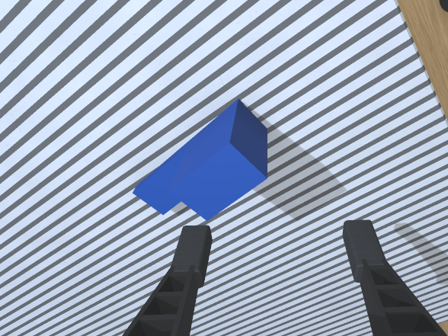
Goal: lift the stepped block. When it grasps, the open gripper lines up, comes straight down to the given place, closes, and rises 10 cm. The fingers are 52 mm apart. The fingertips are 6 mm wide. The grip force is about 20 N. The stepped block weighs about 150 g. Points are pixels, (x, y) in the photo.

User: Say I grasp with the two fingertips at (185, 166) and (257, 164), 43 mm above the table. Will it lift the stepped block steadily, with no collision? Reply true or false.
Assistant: false
